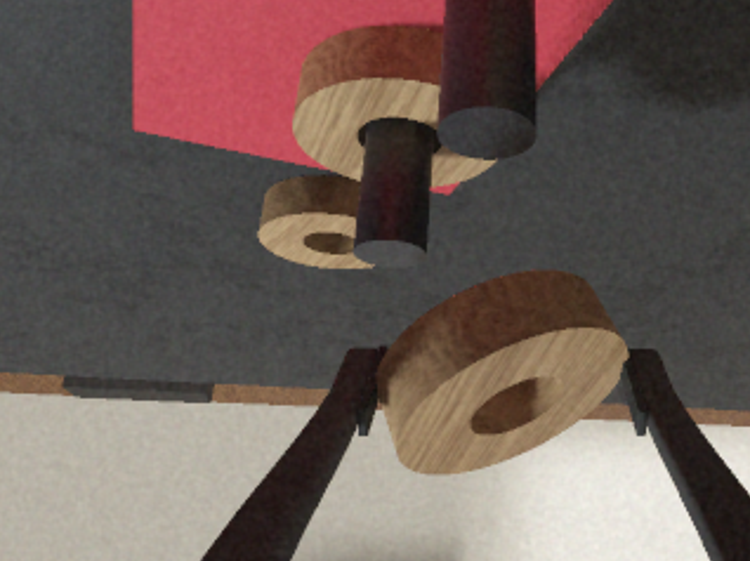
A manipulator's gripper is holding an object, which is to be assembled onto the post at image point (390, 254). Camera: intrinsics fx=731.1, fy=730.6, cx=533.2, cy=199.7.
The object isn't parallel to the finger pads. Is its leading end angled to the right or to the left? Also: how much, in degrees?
Left, 23°

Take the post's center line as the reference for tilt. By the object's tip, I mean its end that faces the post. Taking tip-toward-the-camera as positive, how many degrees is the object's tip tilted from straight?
-17 degrees

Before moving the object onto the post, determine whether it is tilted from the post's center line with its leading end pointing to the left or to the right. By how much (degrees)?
Left, 22°

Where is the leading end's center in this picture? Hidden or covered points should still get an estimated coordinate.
(490, 347)

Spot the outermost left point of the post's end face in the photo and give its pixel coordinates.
(353, 253)

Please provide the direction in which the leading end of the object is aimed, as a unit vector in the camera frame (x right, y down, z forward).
[-0.41, -0.69, 0.60]

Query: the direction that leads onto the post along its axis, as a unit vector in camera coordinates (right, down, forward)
[-0.01, -0.89, 0.45]

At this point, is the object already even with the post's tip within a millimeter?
No

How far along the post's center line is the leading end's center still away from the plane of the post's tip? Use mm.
23.6 mm

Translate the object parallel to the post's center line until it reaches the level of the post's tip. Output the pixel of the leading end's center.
(492, 256)

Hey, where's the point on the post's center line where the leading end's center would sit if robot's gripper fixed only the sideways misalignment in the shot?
(382, 347)
